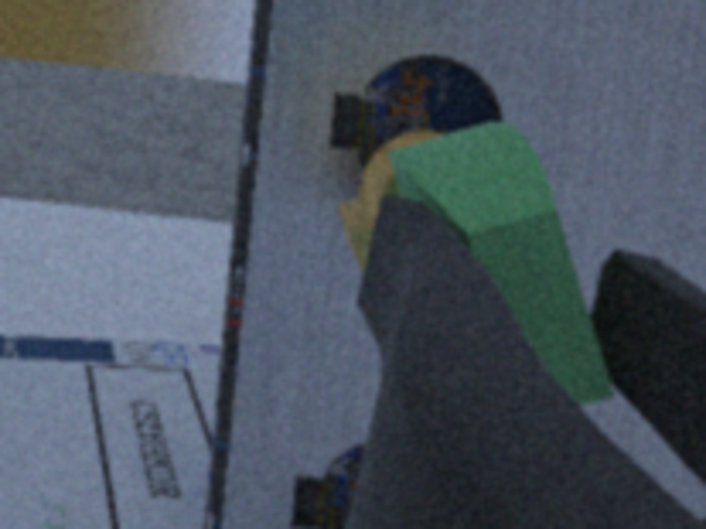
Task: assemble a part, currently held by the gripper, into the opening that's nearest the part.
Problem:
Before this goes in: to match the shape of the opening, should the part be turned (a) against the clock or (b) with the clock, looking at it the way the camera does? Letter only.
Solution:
b
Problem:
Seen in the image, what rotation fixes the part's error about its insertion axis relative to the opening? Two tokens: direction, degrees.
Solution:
clockwise 21
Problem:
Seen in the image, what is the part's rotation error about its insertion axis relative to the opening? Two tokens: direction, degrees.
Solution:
anticlockwise 21
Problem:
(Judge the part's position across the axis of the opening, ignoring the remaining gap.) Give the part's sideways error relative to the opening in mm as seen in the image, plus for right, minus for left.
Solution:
-1.7 mm
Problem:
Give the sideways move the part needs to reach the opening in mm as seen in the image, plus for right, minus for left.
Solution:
+1.7 mm
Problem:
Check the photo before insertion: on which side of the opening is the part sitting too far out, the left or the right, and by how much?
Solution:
The left, 1.7 mm
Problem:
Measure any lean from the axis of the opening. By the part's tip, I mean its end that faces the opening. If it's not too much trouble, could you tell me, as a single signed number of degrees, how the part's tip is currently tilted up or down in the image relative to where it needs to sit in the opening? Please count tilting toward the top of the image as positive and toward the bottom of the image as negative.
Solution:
-8°
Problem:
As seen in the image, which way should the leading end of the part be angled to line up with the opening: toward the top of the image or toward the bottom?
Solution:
top
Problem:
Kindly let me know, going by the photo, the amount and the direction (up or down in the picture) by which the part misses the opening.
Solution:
Down, 8.2 mm
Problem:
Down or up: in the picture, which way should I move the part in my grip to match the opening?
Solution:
up
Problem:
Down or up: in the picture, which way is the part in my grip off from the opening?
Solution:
down
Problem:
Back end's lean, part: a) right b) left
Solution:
b
